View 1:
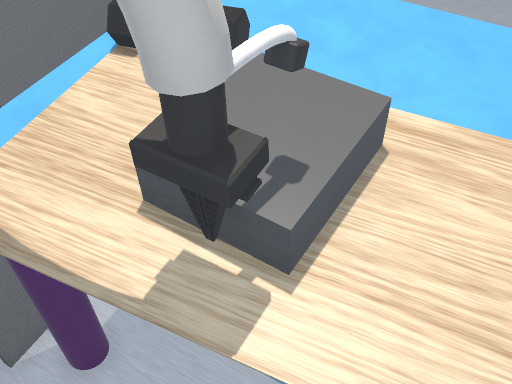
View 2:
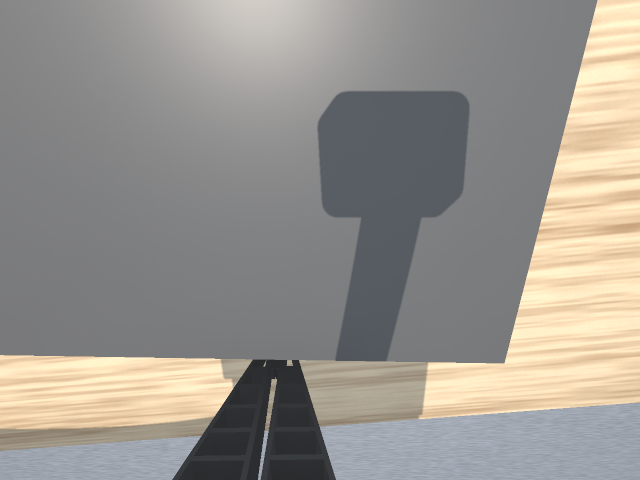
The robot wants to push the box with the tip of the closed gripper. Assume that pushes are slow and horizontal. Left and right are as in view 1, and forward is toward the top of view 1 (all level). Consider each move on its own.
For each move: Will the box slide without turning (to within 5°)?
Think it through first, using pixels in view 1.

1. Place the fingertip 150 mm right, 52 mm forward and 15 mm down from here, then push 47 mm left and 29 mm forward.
Center of mass: (267, 148)
Path: (365, 204) to (316, 184)
Looking along the push, its line passes 3 mm left of the center of mass.
That leaves almost no lever to turn it.
Answer: Yes.

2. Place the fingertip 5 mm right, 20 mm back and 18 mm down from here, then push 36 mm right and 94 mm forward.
Center of mass: (267, 148)
Path: (216, 267) to (256, 191)
Looking along the push, its line passes 3 mm right of the center of mass.
That leaves almost no lever to turn it.
Answer: Yes.

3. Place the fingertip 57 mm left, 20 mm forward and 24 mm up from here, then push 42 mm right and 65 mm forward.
Center of mass: (267, 148)
Path: (148, 205) to (199, 155)
Looking along the push, its line passes 41 mm left of the center of mass.
Pushing on the left turns it clockwise.
Answer: No.

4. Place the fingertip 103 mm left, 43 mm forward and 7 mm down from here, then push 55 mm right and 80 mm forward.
Center of mass: (267, 148)
Path: (109, 209) to (173, 152)
Looking along the push, its line passes 87 mm left of the center of mass.
Pushing on the left turns it clockwise.
Answer: No.

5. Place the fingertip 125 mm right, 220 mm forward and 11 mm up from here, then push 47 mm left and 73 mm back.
Center of mass: (267, 148)
Path: (327, 81) to (290, 122)
Looking along the push, its line passes 3 mm left of the center of mass.
That leaves almost no lever to turn it.
Answer: Yes.

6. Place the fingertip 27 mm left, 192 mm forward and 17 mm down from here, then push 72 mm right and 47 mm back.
Center of mass: (267, 148)
Path: (198, 117) to (259, 143)
Looking along the push, its line passes 21 mm left of the center of mass.
Pushing on the left turns it clockwise.
Answer: No.
